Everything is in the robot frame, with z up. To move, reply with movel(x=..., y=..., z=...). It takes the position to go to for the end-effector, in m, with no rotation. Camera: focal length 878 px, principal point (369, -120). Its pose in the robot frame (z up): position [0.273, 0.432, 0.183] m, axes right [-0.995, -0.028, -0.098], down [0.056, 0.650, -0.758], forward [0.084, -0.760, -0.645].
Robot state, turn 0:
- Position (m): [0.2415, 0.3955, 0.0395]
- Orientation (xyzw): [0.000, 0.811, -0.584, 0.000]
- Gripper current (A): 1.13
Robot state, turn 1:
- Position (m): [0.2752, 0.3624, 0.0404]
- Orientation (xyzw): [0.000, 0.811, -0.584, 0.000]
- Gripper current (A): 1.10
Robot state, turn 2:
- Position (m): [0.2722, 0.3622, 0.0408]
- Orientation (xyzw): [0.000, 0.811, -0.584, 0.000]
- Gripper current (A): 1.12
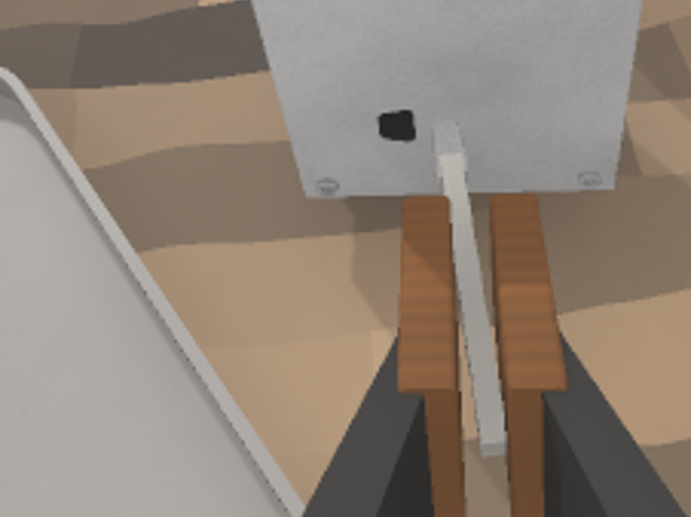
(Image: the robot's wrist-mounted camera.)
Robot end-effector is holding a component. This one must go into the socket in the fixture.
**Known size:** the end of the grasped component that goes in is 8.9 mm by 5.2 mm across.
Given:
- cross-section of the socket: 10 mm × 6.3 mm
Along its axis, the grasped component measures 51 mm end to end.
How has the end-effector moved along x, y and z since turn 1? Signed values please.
[-0.0030, -0.0002, 0.0004]
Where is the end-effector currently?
[0.2722, 0.3622, 0.0408]
